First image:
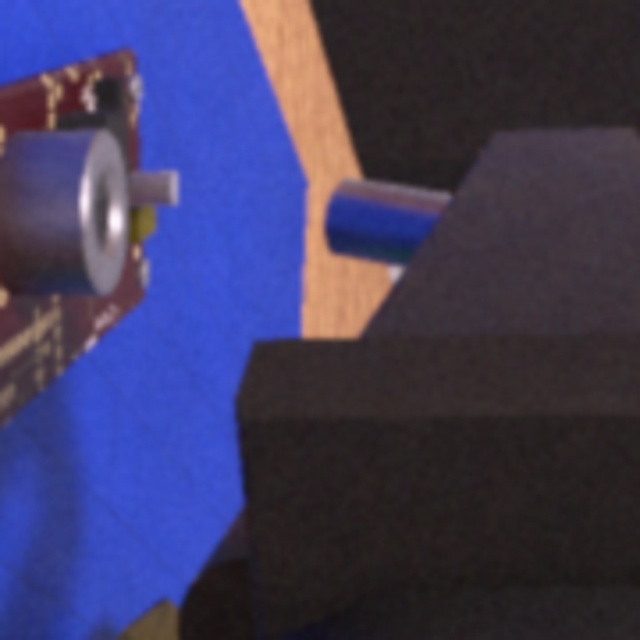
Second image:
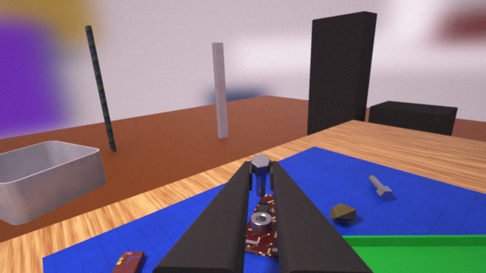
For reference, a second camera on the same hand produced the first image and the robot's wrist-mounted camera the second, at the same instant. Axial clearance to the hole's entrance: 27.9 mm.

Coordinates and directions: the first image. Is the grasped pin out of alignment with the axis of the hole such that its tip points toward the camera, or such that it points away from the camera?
Away

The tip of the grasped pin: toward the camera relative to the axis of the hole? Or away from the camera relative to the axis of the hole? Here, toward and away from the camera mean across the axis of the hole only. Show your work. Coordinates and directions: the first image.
The first image: tip at x=343, y=216, hole at x=108, y=212
The second image: tip at x=260, y=192, hole at x=261, y=217
Let g be the gap along the axis, d the offset away from the first image's camera, and s the offset downward in the first image
s ≈ 1.1 mm
In the first image it looks 26.2 mm out along the axis: 0.97 g + 0.25 d = 26.2
In the second image it looks -0.3 mm across the axis (right is positive): 0.41 d + 0.91 s = -0.3
Solving: g = 27.8 mm, d = -3.2 mm
Answer: Toward

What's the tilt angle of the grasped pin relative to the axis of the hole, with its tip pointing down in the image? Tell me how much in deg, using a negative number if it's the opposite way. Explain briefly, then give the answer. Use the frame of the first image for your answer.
Tip at x=343, y=216
10 mm back along its center line: x=422, y=231
If it were straight, that would be at x=431, y=214
The difference has a component of 15.9 px down in the image
At about 9.04 px/mm, that's 15.9 / 9.04 = 1.8 mm
Its rear end leans asin(1.8 / 10) = 10° that way, so its tip points up in the image
Answer: -10

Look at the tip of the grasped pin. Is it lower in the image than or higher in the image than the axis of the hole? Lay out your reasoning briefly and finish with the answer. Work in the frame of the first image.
Tip at x=343, y=216, hole at x=108, y=212
Gap along the axis ≈ 27.9 mm
Pushed straight in, it lands at x=101, y=222
Its miss has a component of 9.9 px down in the image
Scale that way ≈ 8.76 px/mm
Offset = 9.9 / 8.76 = 1.1 mm
Answer: Lower
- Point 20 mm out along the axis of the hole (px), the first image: x=278, y=208
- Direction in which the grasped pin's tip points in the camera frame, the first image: [-0.89, -0.10, 0.44]
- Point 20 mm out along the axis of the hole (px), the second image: x=261, y=198
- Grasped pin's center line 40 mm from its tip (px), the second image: x=261, y=160
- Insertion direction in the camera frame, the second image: [0.03, 0.95, 0.30]
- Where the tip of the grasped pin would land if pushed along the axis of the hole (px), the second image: x=261, y=220
